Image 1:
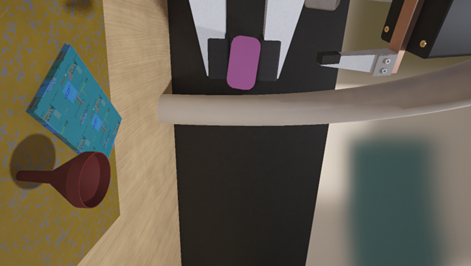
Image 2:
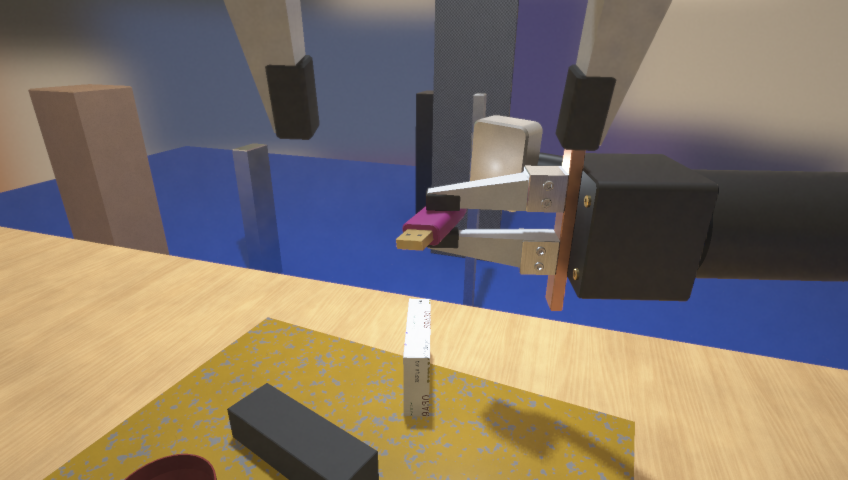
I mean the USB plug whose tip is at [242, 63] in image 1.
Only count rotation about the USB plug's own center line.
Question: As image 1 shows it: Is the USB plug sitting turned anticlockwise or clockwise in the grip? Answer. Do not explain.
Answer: clockwise

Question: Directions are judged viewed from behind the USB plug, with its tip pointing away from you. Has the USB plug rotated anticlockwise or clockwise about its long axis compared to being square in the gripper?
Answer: clockwise

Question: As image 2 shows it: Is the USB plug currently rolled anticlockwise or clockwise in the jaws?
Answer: anticlockwise
